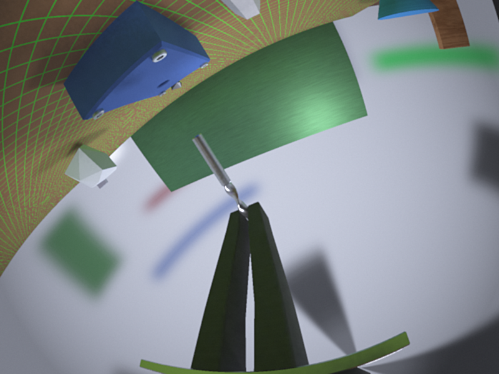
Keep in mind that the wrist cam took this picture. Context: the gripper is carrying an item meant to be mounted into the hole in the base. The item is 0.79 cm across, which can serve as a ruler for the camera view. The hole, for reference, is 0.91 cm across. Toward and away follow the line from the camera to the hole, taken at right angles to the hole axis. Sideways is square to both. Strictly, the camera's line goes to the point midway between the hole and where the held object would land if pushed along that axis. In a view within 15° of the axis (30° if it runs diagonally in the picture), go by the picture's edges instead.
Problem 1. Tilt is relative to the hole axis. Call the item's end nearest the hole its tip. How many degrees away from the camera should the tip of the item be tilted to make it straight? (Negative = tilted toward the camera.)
-6°

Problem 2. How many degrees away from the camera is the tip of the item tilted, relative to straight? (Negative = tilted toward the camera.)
6°

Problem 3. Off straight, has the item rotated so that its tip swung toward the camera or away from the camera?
Away from the camera
